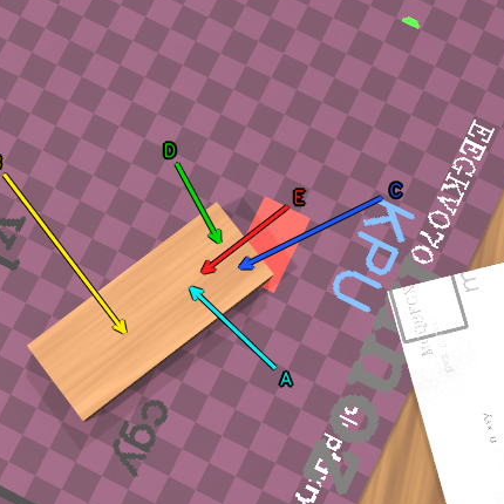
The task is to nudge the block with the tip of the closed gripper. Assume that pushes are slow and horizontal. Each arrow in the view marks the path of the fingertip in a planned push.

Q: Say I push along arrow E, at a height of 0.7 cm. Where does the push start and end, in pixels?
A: From (286, 207) to (203, 271)

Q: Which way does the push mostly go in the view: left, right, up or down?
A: left

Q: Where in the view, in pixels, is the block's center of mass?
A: (151, 312)

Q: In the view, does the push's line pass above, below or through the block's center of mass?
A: Through it

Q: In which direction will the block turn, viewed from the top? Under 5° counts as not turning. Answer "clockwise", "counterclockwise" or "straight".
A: straight
